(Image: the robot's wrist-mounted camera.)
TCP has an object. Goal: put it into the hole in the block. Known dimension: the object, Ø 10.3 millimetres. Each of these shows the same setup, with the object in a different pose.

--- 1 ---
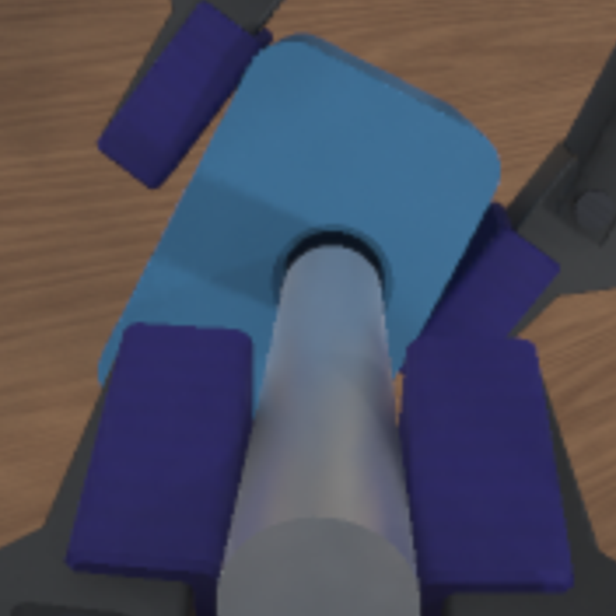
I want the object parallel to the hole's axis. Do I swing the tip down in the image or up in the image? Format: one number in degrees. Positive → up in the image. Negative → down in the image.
0
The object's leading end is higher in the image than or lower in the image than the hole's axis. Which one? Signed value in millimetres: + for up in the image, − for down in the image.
0.0

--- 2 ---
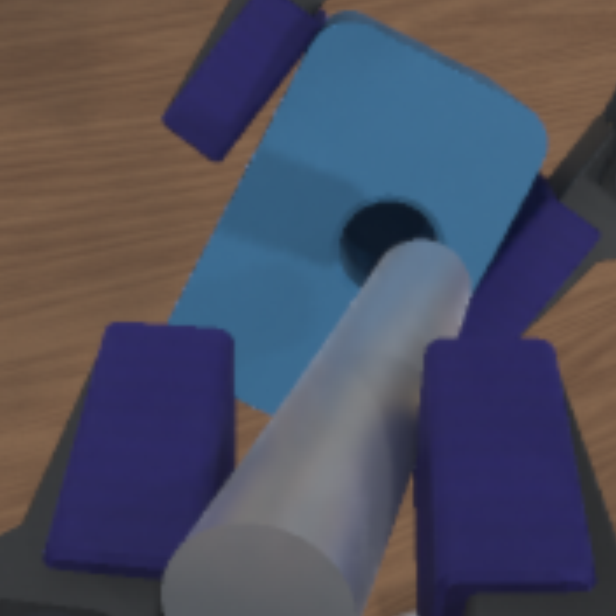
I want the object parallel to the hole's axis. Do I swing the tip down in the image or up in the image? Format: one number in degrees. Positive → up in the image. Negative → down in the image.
1
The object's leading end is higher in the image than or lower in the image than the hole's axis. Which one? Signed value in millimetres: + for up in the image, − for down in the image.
-0.8

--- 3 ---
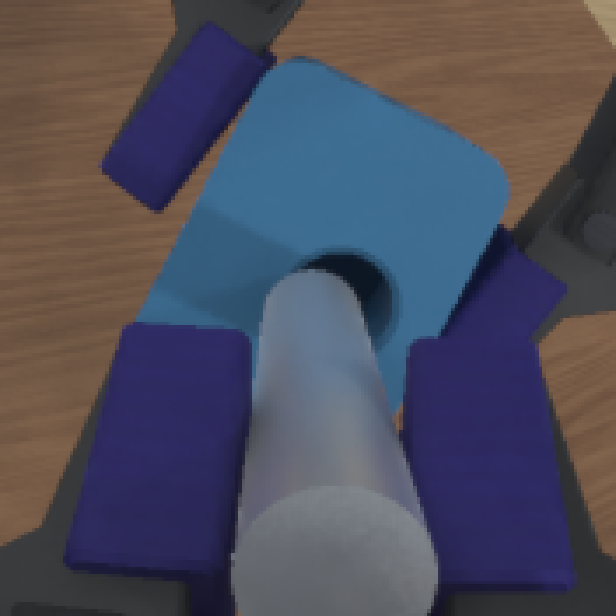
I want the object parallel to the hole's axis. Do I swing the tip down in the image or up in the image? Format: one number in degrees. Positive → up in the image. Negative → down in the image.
2
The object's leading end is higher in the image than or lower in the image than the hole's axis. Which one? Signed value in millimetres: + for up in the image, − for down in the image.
-0.6

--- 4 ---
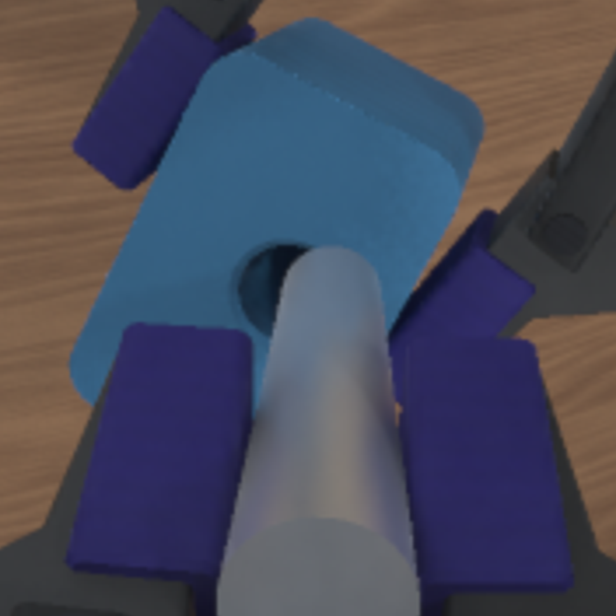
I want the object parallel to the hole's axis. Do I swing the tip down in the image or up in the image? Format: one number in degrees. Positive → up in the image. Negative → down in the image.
6
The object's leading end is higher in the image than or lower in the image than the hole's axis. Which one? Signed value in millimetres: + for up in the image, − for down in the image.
1.3

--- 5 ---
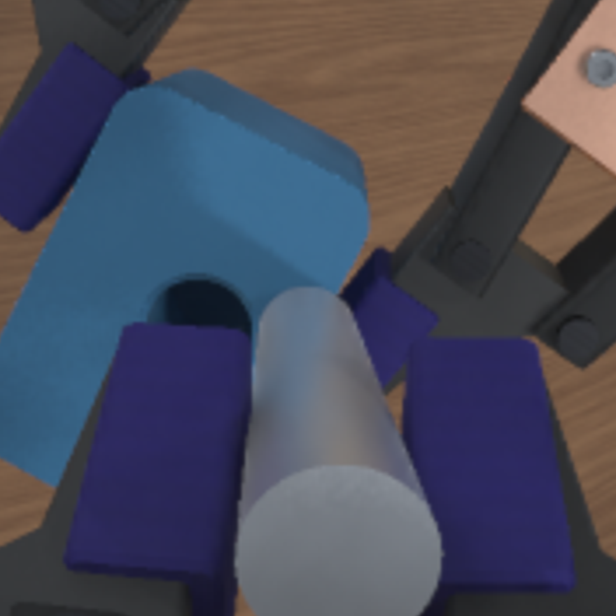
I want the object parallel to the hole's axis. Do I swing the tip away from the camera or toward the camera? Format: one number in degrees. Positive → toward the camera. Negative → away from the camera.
6
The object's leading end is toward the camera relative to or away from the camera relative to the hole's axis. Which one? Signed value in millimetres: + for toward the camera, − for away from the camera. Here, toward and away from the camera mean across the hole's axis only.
3.4

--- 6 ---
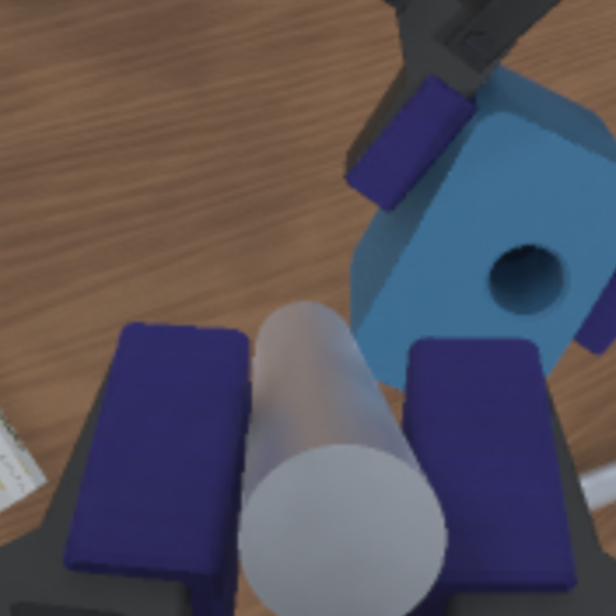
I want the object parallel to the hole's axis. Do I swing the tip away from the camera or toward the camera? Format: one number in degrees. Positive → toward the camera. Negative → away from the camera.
18
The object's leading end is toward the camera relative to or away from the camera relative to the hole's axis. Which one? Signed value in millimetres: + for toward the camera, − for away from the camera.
19.3

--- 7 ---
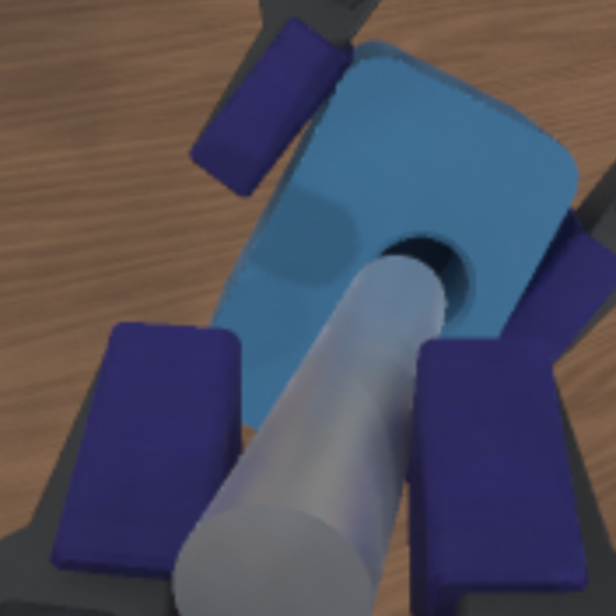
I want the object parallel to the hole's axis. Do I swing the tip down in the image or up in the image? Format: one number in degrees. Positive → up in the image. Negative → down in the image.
3
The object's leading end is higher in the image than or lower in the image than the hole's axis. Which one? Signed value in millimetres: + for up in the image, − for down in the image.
1.3
